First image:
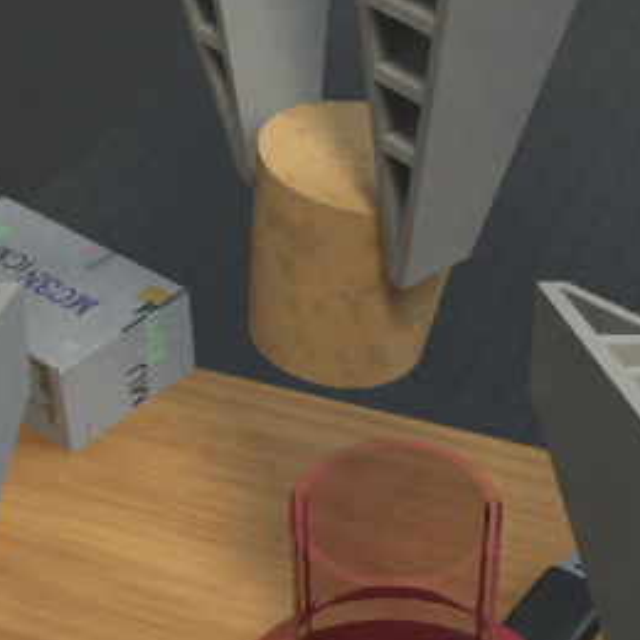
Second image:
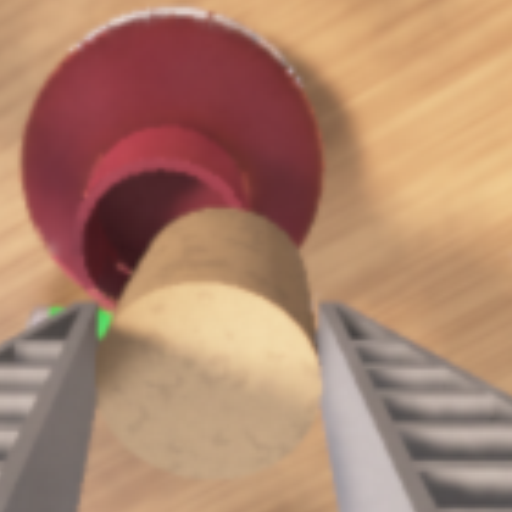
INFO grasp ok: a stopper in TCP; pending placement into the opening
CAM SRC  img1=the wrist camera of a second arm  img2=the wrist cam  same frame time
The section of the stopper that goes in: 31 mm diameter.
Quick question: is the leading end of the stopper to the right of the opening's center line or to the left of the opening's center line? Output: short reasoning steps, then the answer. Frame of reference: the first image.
Leading end at (335, 332), opening at (395, 509)
Gap along the axis ≈ 31.9 mm
Pushed straight in, it lands at (338, 479)
Its miss has a component of 56.8 px to the left
Scale that way ≈ 5.88 px/mm
Offset = 56.8 / 5.88 = 9.7 mm
Answer: left
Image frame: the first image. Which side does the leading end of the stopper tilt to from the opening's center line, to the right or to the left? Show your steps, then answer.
Leading end at (335, 332)
30 mm back along its center line: (365, 171)
If it were straight, that would be at (332, 170)
The difference has a component of 33.1 px to the right
At about 6.77 px/mm, that's 33.1 / 6.77 = 4.9 mm
Its rear end leans asin(4.9 / 30) = 9° that way, so its leading end points to the left
Answer: left
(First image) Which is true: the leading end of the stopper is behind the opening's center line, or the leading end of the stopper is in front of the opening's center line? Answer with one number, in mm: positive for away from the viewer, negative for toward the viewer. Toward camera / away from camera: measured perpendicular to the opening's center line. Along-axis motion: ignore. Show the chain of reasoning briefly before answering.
The first image: leading end at (335, 332), opening at (395, 509)
The second image: leading end at (224, 285), opening at (162, 247)
Let g be the gap along the axis, d the offset away from the first image's camera, and s the offset to the right in the first image
s ≈ -9.7 mm
In the first image it looks 27.9 mm out along the axis: 0.72 g + 0.69 d + 0.02 s = 27.9
In the second image it looks 11.3 mm across the axis (right is positive): 0.86 d - 0.51 s = 11.3
Solving: g = 31.9 mm, d = 7.4 mm
Answer: 7.4
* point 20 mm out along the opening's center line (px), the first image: (396, 418)
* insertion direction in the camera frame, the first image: [0.03, 0.80, 0.60]
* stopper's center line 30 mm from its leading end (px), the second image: (207, 376)
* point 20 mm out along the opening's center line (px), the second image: (157, 279)
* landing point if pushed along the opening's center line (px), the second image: (222, 234)
